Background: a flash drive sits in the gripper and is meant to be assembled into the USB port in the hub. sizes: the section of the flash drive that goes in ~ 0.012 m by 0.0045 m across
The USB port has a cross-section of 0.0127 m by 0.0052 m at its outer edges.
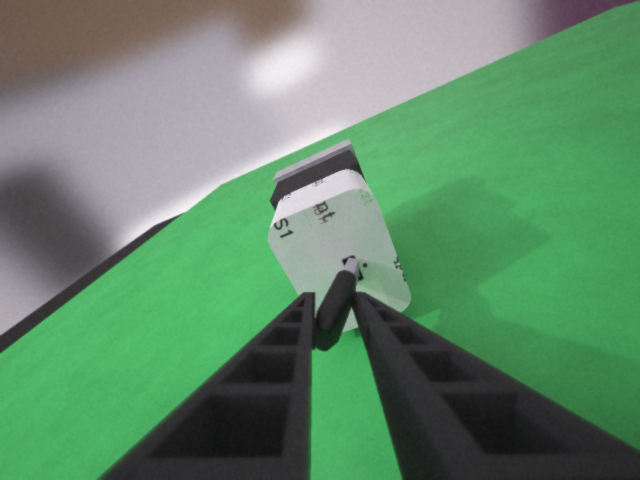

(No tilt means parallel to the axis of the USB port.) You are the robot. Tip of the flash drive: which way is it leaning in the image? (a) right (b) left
a

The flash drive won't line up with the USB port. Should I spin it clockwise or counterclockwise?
Spin it 24° counterclockwise.
